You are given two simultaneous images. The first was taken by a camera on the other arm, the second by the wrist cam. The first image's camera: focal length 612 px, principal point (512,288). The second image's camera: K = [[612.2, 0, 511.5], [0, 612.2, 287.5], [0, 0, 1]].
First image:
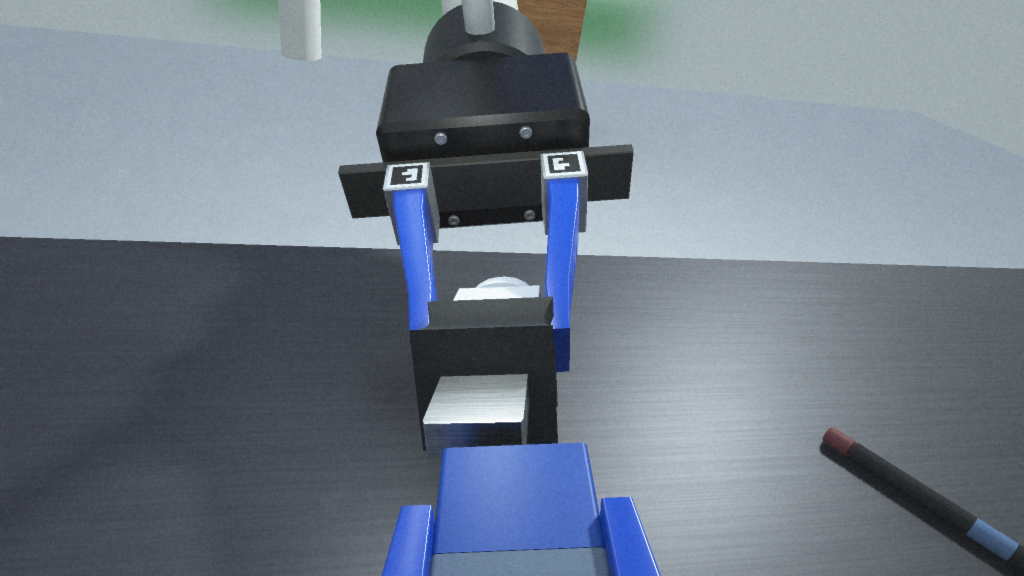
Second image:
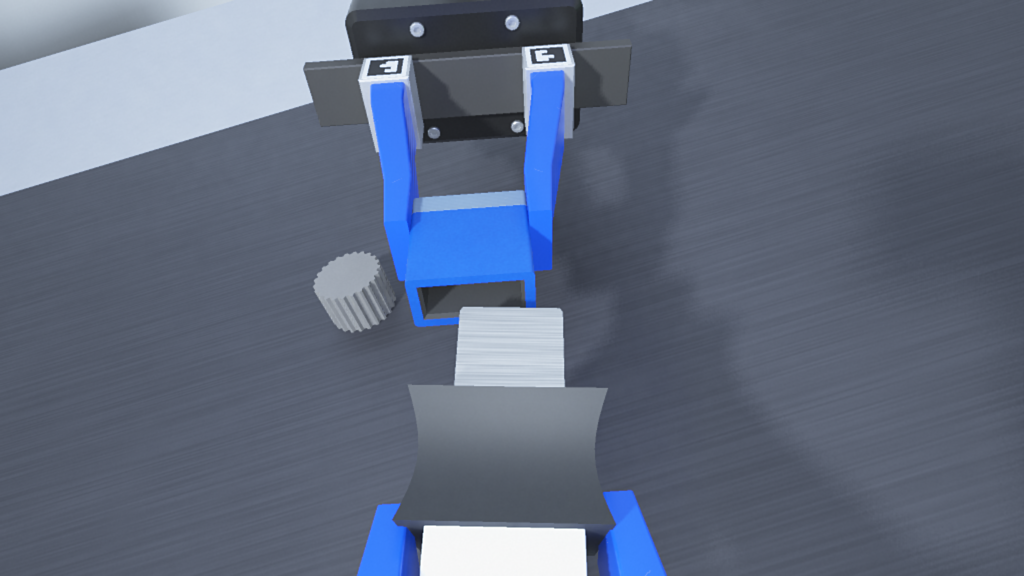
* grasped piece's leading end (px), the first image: (473,439)
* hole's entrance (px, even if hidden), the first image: (515,473)
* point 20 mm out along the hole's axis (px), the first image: (513,414)
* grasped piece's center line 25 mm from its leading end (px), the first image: (485,391)
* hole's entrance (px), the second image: (472,300)
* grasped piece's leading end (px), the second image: (511,316)
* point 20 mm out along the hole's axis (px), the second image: (473,363)
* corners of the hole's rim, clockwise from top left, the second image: (420,289), (520,282), (522,310), (426,317)
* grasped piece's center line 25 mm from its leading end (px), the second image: (509,416)
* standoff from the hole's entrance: 9 mm
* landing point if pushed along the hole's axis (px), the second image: (509,290)
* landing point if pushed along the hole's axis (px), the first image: (472,467)
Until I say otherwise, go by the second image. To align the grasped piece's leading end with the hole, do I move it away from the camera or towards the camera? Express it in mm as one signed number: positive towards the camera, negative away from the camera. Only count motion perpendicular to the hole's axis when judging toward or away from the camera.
-3
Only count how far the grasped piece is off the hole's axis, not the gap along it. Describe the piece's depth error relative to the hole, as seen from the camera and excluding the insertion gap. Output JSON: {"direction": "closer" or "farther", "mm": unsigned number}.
{"direction": "closer", "mm": 3}
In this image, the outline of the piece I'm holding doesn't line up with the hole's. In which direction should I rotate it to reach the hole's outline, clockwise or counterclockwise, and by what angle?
Counterclockwise, 2°.
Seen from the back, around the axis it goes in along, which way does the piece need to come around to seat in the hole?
Counterclockwise
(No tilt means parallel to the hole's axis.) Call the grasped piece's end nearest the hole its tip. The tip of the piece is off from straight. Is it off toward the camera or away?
toward
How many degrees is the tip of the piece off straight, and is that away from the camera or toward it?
13°, toward the camera
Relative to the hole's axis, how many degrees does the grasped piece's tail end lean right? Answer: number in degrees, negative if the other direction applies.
-4
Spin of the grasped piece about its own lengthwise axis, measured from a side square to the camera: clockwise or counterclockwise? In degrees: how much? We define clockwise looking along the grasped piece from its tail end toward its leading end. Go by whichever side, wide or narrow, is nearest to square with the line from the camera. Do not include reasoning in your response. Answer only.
1° counterclockwise
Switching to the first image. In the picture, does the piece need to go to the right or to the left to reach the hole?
It needs to go to the right.
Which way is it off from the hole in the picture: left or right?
Left
